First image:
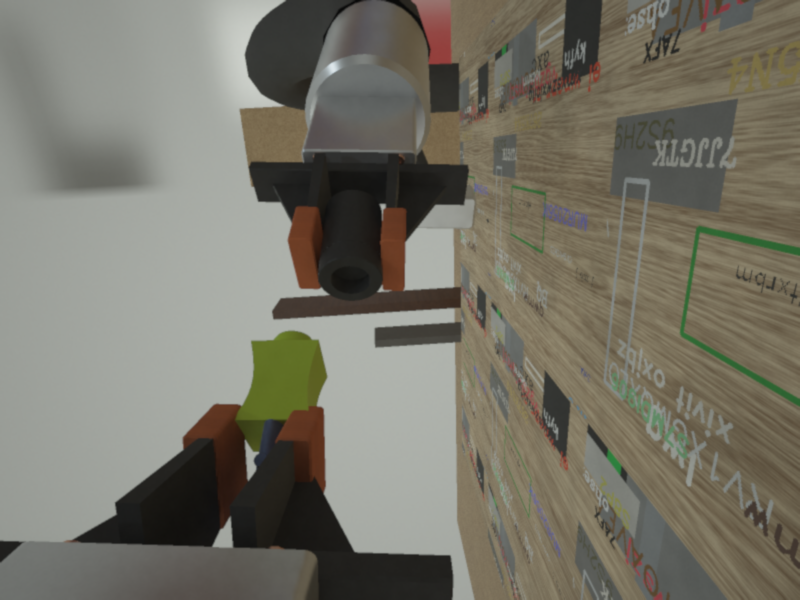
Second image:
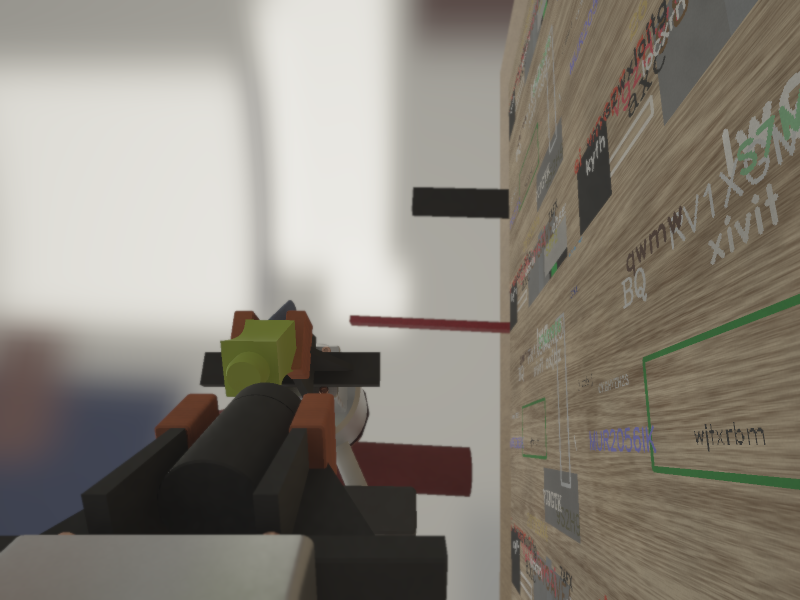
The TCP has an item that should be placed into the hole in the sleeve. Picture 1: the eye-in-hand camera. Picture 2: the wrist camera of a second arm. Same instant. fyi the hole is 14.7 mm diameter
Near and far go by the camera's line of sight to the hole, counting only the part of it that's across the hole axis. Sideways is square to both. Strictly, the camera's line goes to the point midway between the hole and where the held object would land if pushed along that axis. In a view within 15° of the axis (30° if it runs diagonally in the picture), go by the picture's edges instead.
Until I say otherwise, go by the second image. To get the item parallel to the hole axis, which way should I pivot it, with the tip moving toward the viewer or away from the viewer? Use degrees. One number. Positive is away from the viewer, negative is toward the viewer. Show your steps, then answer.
Tip at [243, 377]
50 mm back along its center line: [283, 332]
If it were straight, that would be at [285, 333]
The difference has a component of 0.1 px away from the viewer
At about 2.03 px/mm, that's 0.1 / 2.03 = 0.0 mm
Its rear end leans asin(0.0 / 50) = 0° that way
Answer: 0
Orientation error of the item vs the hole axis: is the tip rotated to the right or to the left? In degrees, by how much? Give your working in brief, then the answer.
Tip at [243, 377]
50 mm back along its center line: [283, 332]
If it were straight, that would be at [285, 333]
The difference has a component of 2.3 px to the left
At about 2.22 px/mm, that's 2.3 / 2.22 = 1.0 mm
Its rear end leans asin(1.0 / 50) = 1° that way, so its tip points to the right
Answer: 1 deg right
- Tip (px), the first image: [294, 341]
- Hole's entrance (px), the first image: [350, 280]
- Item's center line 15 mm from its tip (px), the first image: [288, 381]
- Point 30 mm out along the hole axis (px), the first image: [347, 348]
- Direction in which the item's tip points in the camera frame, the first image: [-0.01, -0.78, 0.63]
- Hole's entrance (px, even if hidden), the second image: [269, 419]
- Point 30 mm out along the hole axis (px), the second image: [296, 377]
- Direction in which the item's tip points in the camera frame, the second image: [-0.04, 0.27, -0.96]
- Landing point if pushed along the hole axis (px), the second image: [210, 413]
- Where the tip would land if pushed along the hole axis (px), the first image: [302, 283]
